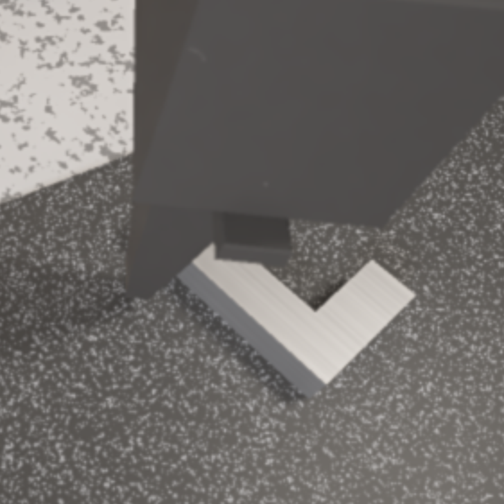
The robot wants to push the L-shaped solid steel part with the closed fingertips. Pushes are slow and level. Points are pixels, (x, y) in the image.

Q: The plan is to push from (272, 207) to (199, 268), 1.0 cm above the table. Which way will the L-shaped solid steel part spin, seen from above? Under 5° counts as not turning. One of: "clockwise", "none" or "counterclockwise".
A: counterclockwise
